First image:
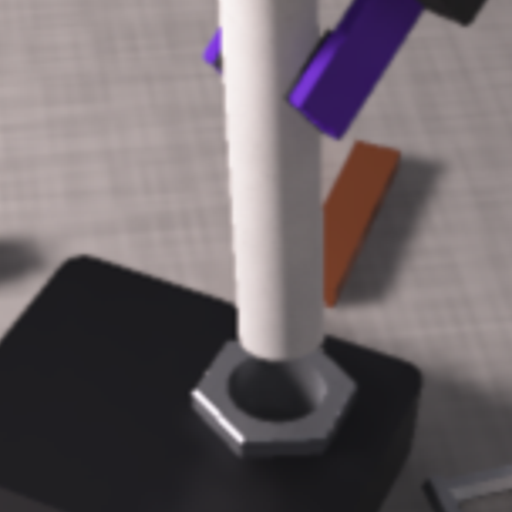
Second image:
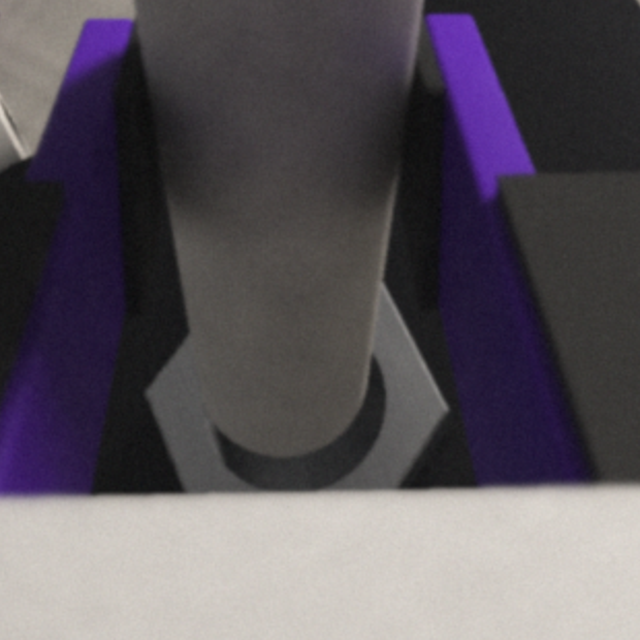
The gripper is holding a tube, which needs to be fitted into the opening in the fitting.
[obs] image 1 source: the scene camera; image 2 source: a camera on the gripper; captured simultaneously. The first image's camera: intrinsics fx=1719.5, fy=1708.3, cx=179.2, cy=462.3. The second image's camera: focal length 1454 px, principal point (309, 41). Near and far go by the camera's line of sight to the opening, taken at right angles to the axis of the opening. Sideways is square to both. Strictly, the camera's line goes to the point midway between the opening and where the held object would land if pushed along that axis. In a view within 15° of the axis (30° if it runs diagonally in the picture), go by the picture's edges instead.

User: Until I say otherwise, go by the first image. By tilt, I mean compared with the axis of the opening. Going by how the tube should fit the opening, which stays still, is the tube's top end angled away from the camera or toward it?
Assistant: The top end is angled 6 degrees away from the camera.
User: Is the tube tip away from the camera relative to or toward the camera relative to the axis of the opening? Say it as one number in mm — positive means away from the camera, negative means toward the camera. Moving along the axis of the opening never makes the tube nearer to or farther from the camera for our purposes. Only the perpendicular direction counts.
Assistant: +1.9
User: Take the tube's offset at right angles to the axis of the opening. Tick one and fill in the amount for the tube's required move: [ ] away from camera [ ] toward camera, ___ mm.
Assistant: Toward camera, 1.9 mm
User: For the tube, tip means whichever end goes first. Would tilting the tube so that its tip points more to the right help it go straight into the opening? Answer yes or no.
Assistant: no
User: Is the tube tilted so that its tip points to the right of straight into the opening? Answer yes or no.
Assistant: yes
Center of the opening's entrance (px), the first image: (275, 387)
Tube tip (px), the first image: (282, 333)
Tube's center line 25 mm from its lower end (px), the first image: (278, 246)
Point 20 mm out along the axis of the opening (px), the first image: (280, 327)
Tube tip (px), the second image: (283, 372)
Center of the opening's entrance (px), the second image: (294, 400)
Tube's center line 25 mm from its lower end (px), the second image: (282, 296)
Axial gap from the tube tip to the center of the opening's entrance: 16.3 mm
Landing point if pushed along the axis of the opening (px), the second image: (300, 413)
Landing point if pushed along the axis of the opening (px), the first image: (278, 382)
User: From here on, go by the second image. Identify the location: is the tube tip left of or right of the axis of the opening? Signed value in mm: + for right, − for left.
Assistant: +0.2
